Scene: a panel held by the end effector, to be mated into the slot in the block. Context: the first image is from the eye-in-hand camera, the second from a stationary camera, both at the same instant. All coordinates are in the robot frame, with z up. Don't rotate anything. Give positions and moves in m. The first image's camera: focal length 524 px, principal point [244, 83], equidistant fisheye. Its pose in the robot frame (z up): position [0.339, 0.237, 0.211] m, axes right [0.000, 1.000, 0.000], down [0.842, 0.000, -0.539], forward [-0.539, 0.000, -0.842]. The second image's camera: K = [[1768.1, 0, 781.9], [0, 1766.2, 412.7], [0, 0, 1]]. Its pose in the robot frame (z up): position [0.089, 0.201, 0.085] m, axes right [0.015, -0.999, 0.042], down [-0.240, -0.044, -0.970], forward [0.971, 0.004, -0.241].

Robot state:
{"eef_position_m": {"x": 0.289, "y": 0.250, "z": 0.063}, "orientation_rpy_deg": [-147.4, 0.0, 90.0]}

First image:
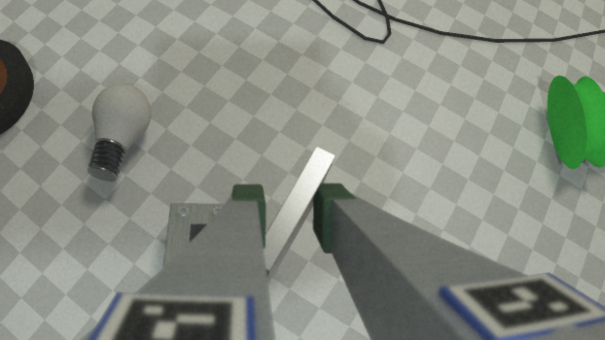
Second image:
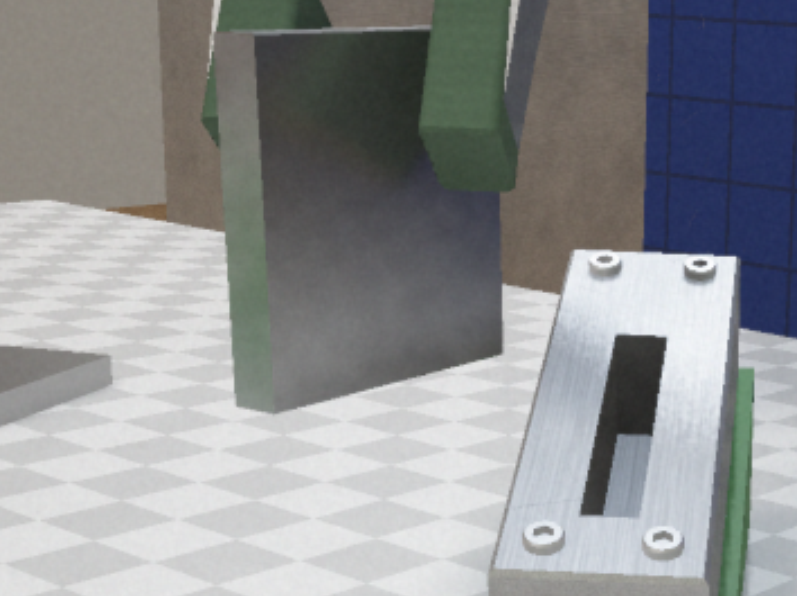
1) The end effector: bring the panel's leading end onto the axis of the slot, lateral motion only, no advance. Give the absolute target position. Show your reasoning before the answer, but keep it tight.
Now at {"x": 0.289, "y": 0.250, "z": 0.063}
Move by {"x": 0.004, "y": -0.029, "z": 0.002}
x: 0.289 + 0.004 = 0.293
y: 0.250 - 0.029 = 0.221
z: 0.063 + 0.002 = 0.065
Answer: {"x": 0.293, "y": 0.221, "z": 0.065}

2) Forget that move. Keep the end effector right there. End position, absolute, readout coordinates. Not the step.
{"x": 0.289, "y": 0.250, "z": 0.063}
